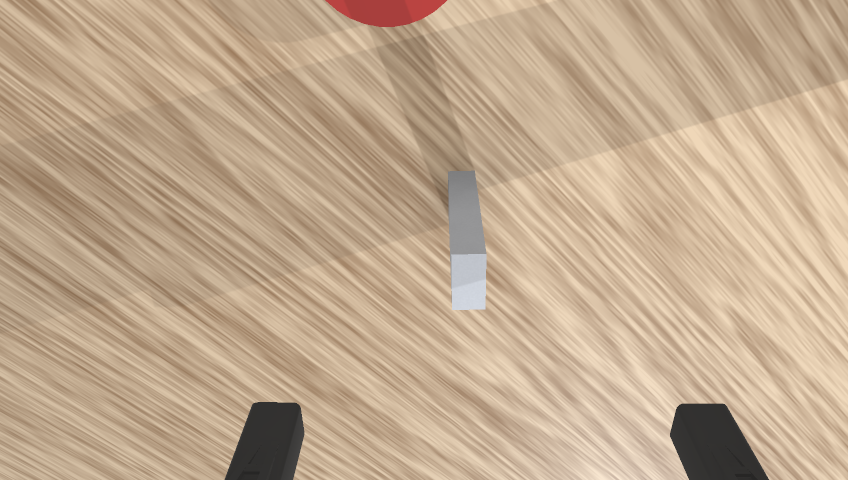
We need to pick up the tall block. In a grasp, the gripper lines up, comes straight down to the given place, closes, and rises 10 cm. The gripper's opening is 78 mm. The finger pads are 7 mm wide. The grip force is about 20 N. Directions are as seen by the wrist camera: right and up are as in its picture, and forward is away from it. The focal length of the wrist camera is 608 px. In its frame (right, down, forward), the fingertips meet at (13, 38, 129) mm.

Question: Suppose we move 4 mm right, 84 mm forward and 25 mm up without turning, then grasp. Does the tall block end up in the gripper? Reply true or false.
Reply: false

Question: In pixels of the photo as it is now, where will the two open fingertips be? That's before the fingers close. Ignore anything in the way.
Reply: (363, 277) and (586, 276)

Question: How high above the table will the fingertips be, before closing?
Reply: 77 mm
